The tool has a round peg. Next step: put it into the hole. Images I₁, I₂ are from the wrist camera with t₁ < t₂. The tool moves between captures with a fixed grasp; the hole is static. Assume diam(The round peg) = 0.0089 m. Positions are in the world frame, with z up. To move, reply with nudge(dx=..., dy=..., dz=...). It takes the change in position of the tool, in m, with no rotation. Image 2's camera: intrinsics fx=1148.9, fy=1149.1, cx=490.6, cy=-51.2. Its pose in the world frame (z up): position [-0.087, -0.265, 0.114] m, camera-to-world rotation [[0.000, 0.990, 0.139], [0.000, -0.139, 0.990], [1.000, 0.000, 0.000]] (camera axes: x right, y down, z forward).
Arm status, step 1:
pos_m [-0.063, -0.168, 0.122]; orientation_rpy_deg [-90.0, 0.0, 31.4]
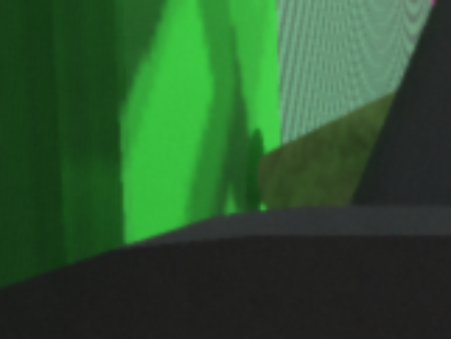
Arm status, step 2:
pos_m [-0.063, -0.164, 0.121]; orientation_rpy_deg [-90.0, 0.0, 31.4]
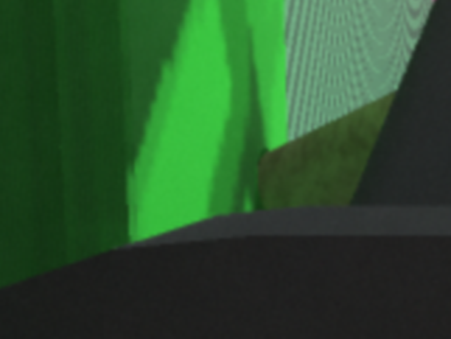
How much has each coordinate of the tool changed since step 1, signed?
[0.000, 0.004, -0.001]
